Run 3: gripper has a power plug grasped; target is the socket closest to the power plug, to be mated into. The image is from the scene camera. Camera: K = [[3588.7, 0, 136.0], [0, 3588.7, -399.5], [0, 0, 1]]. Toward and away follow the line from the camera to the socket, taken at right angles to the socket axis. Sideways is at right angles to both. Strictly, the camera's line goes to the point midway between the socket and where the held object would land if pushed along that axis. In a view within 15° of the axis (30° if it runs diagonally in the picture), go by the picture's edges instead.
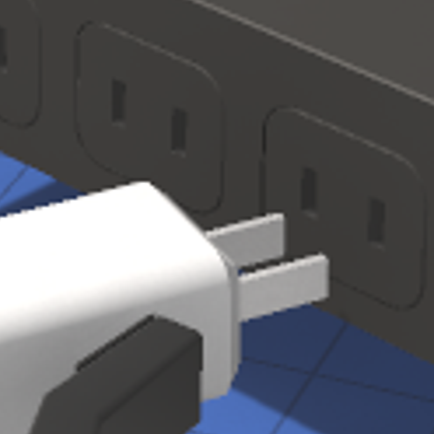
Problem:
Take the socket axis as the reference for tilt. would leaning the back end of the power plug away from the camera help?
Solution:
no
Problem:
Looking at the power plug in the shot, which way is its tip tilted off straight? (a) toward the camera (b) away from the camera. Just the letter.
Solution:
a
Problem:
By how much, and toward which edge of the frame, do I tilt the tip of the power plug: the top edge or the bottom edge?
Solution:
12° toward the top edge
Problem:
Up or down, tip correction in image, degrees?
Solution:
Up 12°
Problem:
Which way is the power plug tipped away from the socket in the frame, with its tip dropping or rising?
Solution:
dropping
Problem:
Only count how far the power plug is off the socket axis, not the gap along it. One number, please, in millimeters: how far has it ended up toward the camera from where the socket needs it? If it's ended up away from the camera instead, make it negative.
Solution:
-3 mm
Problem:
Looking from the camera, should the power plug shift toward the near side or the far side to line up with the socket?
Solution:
Near side
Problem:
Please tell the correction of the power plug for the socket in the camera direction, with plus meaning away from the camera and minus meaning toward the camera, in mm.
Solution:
-3 mm
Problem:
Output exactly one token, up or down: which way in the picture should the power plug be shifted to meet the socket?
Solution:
up
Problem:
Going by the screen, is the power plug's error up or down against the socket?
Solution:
The error is down on the screen.
